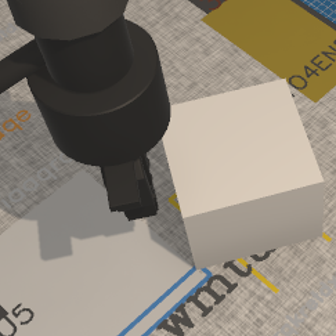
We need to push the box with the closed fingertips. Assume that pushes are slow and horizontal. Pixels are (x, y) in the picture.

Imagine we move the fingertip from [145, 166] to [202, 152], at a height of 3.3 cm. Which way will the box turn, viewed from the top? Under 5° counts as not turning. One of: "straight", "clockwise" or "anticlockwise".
clockwise
